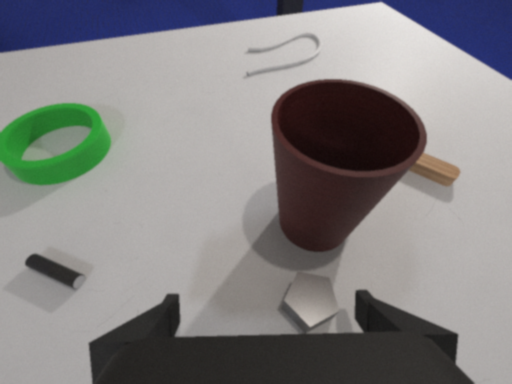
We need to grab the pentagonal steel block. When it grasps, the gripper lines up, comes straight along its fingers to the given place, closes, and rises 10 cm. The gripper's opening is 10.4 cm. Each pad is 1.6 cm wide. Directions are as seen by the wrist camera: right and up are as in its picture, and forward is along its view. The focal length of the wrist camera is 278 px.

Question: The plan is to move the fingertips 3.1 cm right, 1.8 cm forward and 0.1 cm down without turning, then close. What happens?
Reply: It's held firmly, and lifts cleanly.
